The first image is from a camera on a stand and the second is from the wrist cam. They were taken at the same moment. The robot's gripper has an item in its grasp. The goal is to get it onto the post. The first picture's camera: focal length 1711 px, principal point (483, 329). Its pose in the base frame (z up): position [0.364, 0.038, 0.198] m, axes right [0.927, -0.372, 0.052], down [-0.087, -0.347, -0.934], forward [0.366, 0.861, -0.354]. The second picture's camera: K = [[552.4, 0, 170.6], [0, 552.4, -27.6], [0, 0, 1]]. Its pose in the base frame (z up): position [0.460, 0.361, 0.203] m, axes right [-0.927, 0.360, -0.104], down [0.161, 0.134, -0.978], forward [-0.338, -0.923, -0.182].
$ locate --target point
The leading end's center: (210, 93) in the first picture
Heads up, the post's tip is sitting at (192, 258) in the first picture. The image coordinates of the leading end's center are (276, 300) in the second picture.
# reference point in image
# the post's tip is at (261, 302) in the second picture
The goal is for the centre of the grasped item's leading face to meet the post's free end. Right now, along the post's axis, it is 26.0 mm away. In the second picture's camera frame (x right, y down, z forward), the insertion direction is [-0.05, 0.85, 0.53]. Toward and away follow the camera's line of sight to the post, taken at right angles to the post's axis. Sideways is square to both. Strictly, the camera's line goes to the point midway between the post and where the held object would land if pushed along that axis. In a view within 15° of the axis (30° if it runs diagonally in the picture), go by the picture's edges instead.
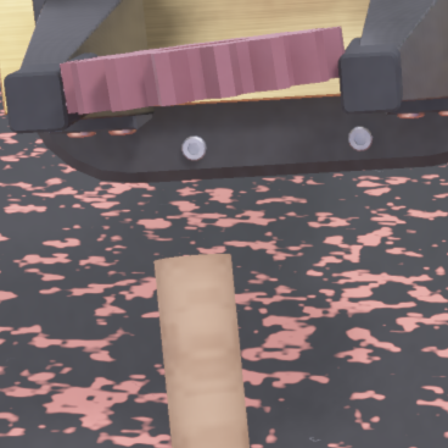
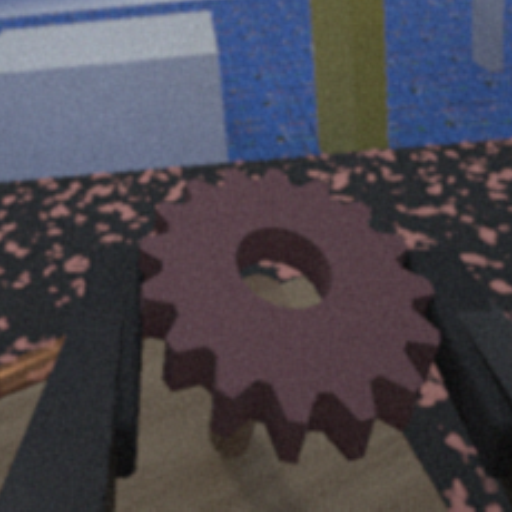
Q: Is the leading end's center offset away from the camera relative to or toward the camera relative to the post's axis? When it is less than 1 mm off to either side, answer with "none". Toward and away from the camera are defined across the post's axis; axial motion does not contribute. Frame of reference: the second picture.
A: Toward
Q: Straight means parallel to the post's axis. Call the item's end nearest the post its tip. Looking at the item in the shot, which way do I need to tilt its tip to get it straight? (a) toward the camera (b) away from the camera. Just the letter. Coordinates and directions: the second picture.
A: b
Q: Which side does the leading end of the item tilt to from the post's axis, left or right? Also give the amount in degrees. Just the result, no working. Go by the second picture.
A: Right, 3 degrees
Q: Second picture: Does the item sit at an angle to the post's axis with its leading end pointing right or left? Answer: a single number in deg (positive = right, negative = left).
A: 3
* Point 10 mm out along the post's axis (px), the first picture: (186, 190)
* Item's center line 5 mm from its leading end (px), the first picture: (205, 60)
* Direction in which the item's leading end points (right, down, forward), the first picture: [0.13, 0.97, 0.20]
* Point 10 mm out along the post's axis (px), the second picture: (268, 274)
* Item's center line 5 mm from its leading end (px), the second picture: (281, 276)
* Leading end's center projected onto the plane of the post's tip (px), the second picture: (255, 377)
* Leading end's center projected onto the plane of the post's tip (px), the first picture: (226, 260)
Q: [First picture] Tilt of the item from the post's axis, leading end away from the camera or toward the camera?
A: Away
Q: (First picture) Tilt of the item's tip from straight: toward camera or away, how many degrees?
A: Away, 12°
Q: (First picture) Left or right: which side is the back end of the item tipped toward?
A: Left
